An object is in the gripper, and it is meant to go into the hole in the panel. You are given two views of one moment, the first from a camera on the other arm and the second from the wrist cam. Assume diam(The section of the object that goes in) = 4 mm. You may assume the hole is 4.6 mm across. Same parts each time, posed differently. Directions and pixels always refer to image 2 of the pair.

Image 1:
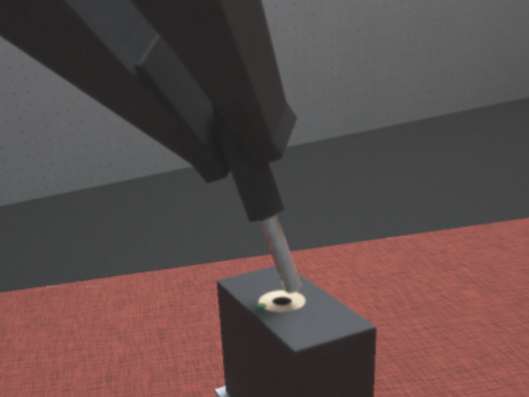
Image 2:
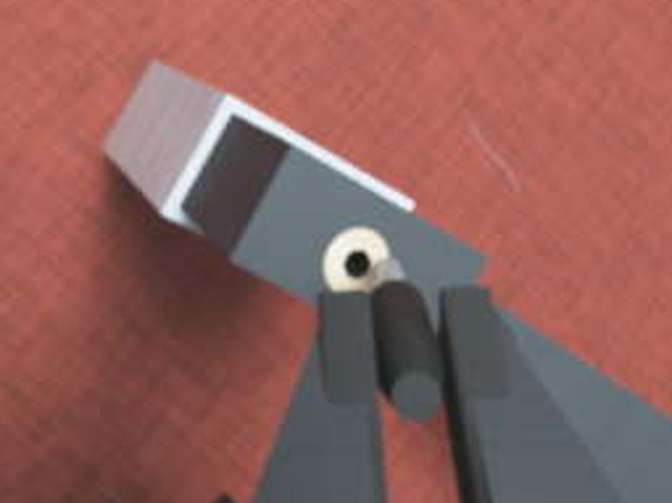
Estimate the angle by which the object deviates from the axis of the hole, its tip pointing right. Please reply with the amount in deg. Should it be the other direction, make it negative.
20.2
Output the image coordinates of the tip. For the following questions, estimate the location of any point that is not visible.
(386, 268)

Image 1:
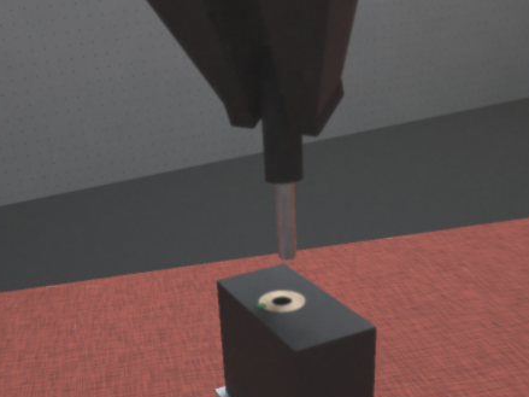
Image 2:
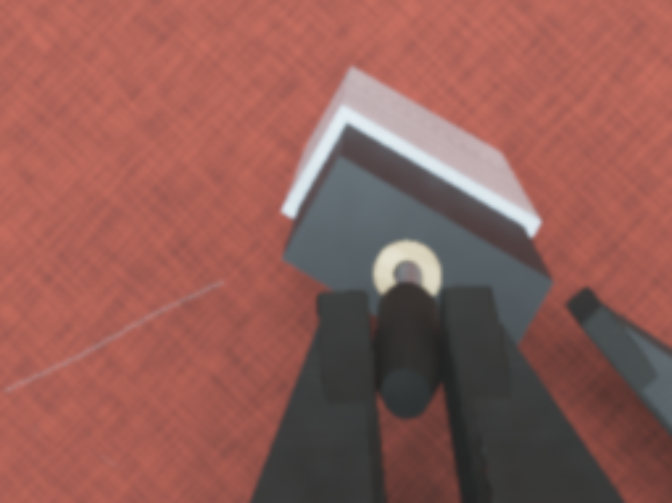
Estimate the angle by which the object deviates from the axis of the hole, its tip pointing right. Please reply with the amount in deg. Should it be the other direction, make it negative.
1.8
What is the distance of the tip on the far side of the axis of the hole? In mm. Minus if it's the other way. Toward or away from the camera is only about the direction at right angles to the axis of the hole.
-3
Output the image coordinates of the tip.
(408, 274)

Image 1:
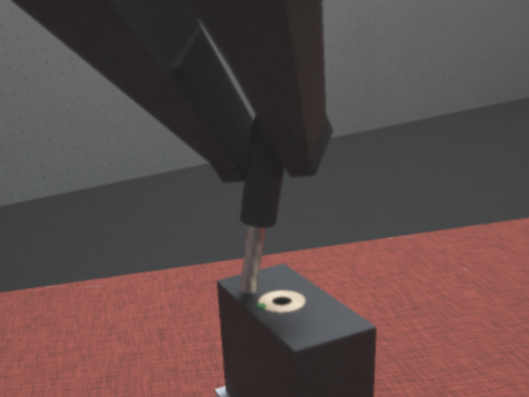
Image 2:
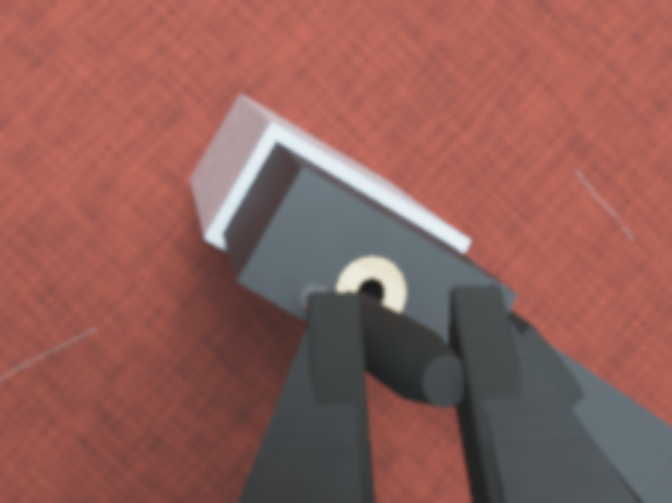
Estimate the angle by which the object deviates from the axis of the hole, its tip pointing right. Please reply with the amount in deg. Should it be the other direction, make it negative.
-9.6
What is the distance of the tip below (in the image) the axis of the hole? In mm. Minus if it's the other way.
0
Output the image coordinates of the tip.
(311, 296)

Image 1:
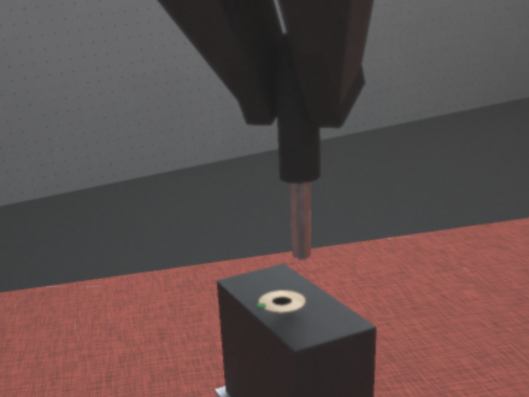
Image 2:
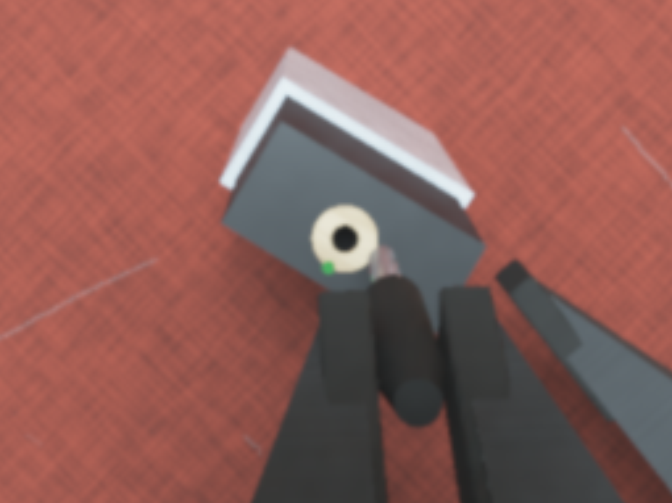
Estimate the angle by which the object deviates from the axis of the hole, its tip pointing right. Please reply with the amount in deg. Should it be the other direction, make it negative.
-0.7
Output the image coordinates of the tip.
(381, 257)
